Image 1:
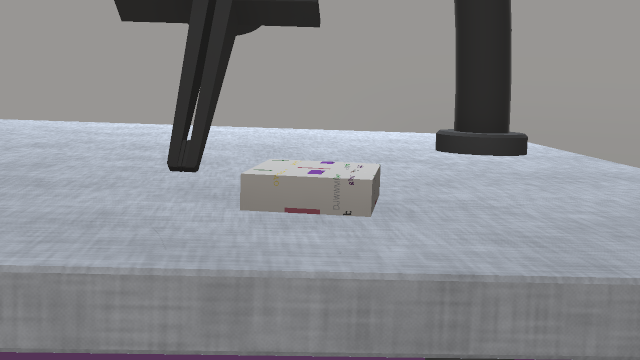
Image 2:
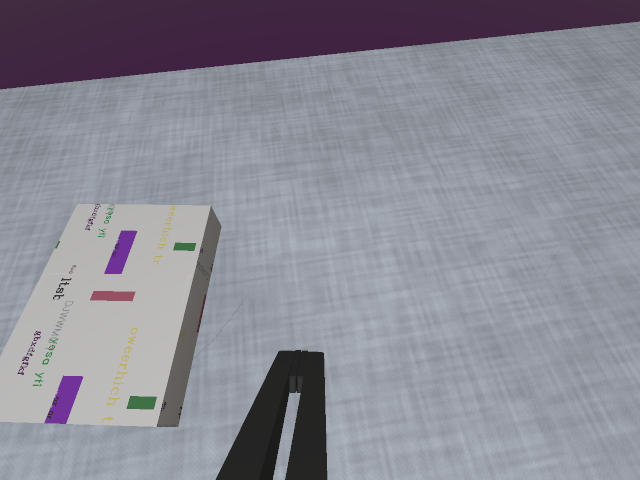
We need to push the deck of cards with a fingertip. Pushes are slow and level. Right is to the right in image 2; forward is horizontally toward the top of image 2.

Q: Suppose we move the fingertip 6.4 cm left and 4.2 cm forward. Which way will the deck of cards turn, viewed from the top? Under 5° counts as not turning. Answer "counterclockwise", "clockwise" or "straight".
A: counterclockwise
